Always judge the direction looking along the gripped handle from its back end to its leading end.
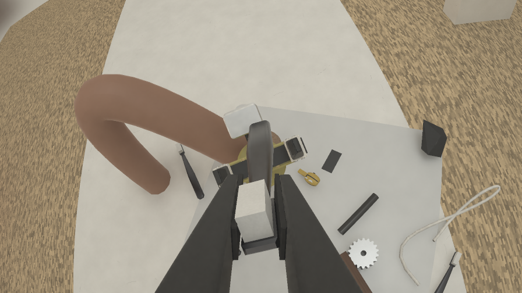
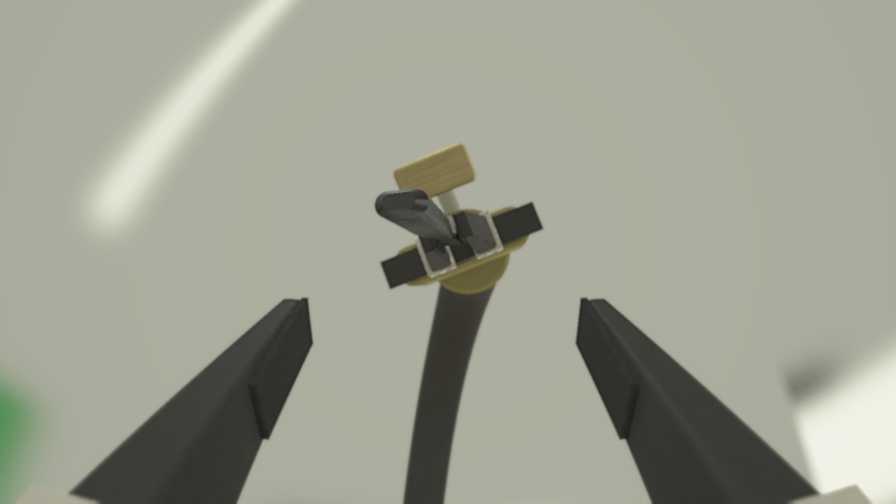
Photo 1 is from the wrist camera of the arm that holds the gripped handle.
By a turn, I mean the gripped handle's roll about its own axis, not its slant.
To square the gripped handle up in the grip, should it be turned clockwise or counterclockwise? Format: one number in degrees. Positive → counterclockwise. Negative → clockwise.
-16
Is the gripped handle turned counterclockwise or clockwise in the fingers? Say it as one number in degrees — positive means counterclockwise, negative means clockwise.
16
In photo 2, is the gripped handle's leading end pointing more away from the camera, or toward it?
Toward
